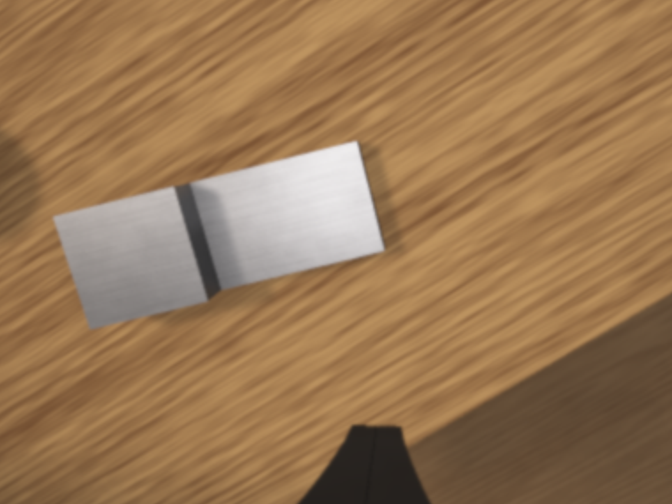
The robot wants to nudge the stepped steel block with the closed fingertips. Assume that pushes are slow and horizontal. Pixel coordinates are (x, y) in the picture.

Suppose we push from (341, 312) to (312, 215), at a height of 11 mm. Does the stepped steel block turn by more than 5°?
Yes.
